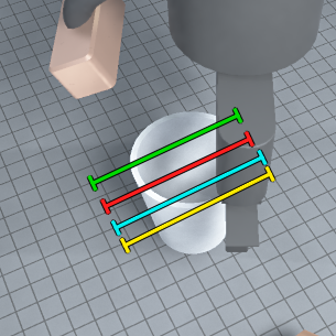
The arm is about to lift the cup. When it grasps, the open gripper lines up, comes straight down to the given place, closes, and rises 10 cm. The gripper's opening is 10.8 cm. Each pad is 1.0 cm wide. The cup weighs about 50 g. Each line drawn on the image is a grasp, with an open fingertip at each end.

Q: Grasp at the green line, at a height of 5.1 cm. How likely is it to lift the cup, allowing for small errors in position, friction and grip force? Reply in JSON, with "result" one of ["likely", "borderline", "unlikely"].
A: {"result": "unlikely"}
